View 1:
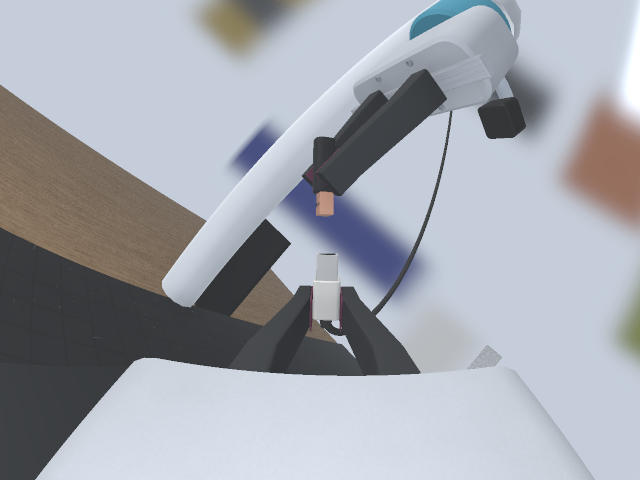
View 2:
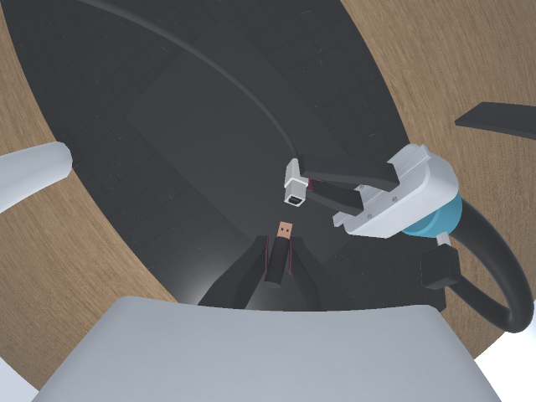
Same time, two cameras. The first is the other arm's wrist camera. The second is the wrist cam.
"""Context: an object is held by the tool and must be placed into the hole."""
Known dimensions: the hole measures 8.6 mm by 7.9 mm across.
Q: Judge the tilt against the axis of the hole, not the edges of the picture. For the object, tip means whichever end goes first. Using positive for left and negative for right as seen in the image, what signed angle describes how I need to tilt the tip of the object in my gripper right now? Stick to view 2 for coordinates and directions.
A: 5°
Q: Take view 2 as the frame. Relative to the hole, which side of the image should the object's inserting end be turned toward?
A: Left
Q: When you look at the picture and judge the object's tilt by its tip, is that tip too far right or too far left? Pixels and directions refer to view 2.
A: The tip is too far right.
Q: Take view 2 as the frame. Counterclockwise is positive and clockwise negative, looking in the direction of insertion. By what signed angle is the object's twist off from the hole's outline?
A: +21°
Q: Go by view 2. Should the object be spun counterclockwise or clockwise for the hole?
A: Clockwise
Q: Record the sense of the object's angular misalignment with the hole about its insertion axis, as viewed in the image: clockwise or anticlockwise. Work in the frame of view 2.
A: anticlockwise
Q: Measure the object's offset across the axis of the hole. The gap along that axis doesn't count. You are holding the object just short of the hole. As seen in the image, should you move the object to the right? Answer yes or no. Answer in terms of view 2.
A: Yes
